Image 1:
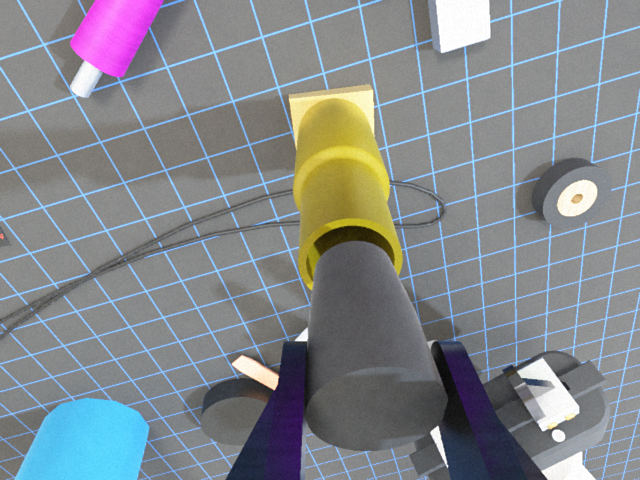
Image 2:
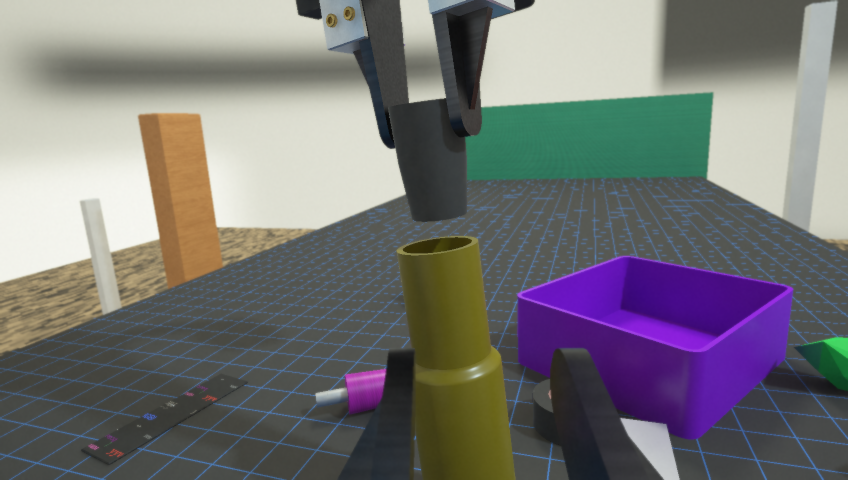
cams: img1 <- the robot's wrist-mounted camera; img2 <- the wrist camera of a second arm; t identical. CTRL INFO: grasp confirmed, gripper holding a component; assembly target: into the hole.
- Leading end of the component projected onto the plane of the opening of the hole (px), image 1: (350, 250)
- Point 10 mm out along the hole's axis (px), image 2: (433, 216)

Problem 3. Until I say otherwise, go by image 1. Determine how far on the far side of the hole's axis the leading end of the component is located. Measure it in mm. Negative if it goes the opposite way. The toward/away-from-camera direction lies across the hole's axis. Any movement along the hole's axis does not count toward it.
-4
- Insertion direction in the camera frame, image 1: [-0.01, -0.54, 0.84]
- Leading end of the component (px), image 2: (439, 215)
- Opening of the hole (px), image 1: (350, 263)
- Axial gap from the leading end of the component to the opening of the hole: 10 mm
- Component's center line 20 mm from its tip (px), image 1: (363, 334)

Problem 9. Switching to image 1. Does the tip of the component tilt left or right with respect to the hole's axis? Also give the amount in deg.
1 degree left
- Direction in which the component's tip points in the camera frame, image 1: [-0.04, -0.57, 0.82]
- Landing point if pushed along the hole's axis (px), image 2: (443, 242)
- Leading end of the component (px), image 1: (353, 272)
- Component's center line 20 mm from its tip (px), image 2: (432, 157)
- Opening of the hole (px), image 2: (437, 244)

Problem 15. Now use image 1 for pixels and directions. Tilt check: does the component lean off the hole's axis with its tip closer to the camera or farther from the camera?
Closer

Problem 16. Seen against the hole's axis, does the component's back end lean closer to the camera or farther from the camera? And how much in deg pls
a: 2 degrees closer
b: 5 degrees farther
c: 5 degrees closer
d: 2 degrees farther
d
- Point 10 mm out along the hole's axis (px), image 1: (353, 287)

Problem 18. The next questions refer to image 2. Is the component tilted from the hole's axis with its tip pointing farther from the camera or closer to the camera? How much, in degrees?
3 degrees farther

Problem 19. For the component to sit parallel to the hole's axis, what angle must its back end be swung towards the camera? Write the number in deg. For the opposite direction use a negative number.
-3
